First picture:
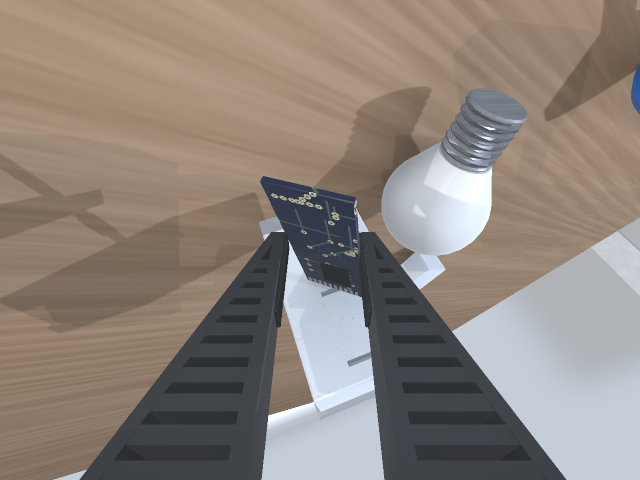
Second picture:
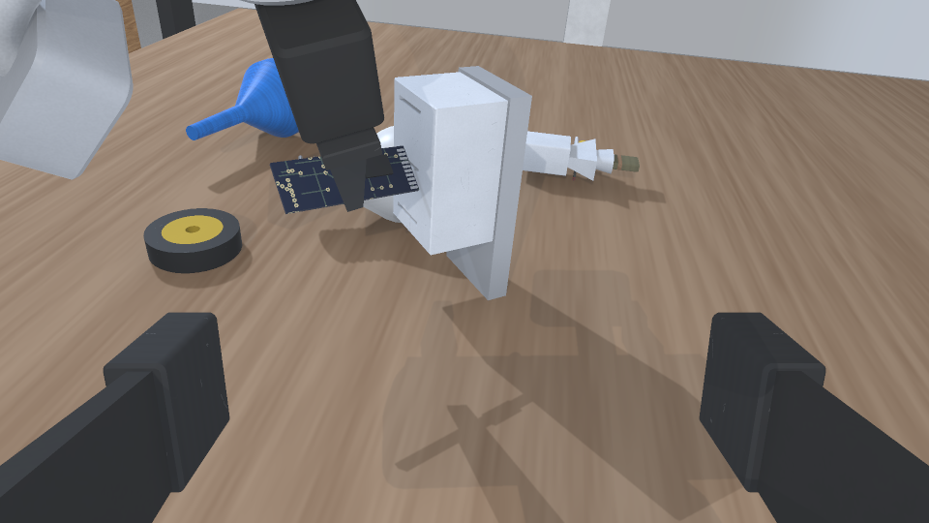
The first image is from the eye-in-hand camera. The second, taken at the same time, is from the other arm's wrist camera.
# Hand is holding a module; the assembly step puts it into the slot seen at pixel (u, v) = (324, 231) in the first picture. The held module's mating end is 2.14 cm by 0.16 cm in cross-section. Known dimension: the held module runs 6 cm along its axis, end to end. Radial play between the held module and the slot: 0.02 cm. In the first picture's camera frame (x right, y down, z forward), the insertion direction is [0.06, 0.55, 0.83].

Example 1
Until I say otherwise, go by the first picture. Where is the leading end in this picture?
(335, 286)
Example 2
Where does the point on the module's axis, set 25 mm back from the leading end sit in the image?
(326, 258)
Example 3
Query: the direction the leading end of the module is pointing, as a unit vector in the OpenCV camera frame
[0.14, 0.48, 0.87]
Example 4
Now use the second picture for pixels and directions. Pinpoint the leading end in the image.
(410, 168)
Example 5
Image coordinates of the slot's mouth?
(407, 213)
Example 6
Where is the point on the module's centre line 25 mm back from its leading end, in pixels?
(359, 176)
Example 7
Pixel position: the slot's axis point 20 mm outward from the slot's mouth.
(366, 221)
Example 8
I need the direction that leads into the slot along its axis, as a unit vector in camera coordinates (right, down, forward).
[0.88, -0.21, 0.44]
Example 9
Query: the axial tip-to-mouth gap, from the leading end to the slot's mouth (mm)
1
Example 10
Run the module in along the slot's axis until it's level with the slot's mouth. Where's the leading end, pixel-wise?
(413, 167)
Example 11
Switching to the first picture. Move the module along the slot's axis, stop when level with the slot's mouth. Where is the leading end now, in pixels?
(335, 287)
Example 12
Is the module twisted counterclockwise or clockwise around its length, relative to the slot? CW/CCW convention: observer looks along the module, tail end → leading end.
clockwise
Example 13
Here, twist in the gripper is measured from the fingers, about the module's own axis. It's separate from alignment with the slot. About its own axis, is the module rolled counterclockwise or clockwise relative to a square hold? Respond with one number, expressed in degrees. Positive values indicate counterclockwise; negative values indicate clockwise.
-21
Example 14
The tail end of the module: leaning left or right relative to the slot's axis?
left
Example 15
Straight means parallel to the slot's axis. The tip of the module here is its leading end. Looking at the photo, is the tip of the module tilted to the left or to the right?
To the right.
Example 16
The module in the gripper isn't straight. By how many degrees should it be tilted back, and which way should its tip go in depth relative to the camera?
4°, tip toward the camera
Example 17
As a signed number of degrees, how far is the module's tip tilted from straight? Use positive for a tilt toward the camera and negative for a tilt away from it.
-4°
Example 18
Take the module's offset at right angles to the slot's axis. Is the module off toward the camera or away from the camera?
toward the camera
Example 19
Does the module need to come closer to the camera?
No.
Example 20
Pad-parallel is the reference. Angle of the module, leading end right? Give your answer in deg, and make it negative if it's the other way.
8
